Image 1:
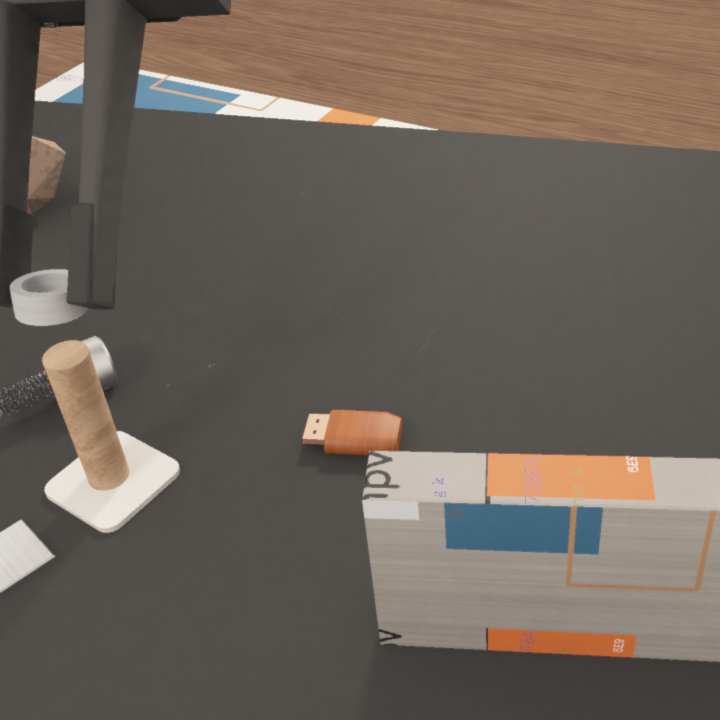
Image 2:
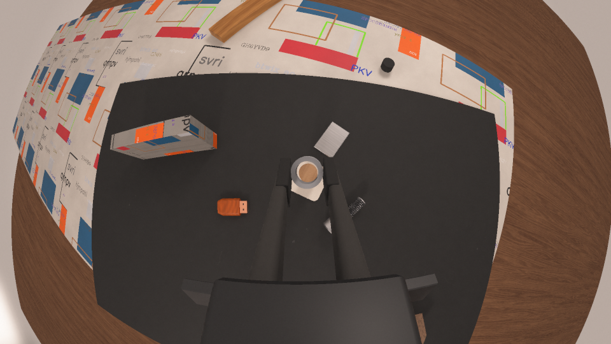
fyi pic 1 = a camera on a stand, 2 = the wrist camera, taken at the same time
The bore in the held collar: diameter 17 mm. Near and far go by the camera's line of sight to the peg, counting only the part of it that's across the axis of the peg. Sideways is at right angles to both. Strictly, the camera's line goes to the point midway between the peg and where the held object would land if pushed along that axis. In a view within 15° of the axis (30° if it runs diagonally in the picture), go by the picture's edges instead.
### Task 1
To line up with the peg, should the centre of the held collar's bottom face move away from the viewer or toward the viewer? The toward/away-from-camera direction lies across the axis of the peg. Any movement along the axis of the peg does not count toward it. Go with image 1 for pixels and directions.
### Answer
Toward
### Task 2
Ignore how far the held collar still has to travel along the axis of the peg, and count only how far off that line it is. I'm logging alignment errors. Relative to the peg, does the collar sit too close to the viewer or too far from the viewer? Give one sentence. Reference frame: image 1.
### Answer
It sits too far from the viewer.
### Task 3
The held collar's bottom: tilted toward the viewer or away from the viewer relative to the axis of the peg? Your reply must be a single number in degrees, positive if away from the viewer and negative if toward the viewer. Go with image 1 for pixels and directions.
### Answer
-10.2
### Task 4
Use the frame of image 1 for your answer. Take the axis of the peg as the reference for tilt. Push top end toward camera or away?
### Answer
toward
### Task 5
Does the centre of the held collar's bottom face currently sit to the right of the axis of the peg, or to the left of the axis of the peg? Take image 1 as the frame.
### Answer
Right
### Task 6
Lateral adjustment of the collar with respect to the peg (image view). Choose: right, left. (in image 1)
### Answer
Left
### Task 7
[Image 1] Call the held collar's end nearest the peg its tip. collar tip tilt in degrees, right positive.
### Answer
-9.1
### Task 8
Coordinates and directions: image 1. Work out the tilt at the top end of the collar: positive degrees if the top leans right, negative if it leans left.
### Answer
+9.1°
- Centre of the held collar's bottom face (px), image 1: (52, 311)
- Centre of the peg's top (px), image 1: (65, 355)
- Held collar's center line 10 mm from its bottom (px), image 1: (47, 283)
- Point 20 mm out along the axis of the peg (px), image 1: (49, 309)
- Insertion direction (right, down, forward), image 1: [0.09, 0.76, 0.64]
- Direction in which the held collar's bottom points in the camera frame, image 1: [0.01, 0.89, 0.45]
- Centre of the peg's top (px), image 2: (308, 172)
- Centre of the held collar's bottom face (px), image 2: (307, 171)
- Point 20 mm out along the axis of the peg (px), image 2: (307, 169)
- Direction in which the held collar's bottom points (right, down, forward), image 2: [0.07, -0.09, 0.99]
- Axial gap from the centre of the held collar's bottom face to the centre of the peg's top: 18.2 mm
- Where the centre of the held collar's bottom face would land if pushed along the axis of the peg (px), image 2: (308, 174)
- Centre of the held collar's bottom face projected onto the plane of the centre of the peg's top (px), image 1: (66, 352)
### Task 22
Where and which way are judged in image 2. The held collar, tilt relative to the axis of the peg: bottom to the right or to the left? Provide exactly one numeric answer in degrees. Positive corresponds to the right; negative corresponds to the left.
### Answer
+1.5
